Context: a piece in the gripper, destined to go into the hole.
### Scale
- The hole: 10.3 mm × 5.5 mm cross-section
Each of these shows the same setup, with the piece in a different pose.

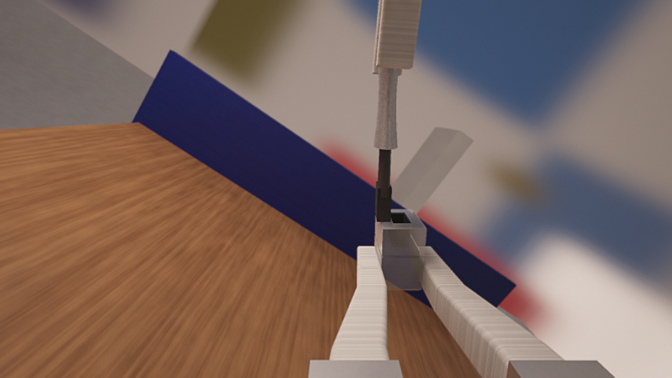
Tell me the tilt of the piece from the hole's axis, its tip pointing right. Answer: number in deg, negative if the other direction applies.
0

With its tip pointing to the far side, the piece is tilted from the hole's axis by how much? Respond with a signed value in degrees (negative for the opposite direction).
0

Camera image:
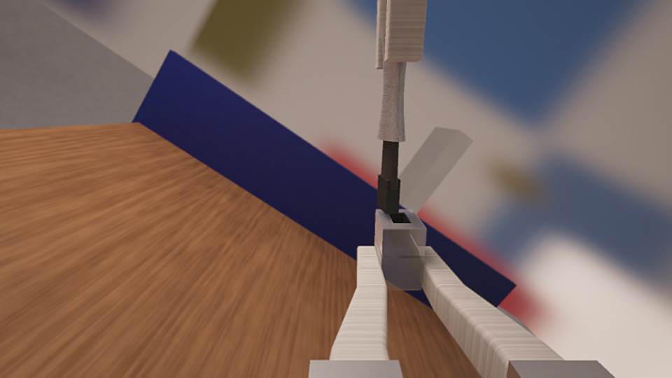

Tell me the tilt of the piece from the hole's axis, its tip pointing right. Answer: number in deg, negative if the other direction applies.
0

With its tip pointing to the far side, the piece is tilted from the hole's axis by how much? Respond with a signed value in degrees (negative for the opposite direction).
0

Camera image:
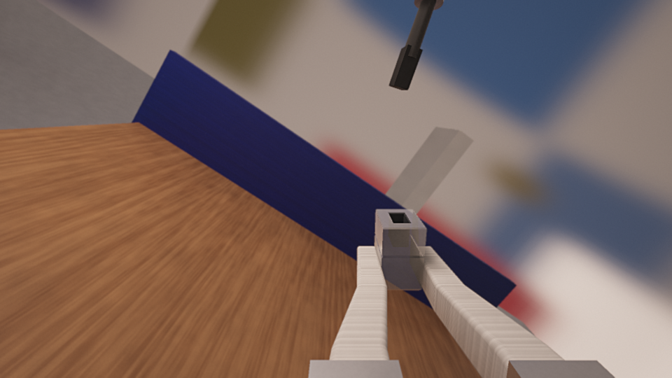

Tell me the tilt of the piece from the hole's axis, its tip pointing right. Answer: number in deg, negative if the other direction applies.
-17

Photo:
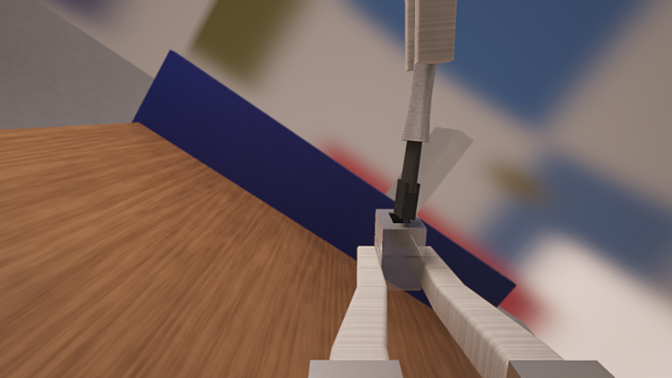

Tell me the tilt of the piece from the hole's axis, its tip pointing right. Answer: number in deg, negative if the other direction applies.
-5

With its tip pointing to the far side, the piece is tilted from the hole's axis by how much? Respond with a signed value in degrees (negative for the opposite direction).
-7
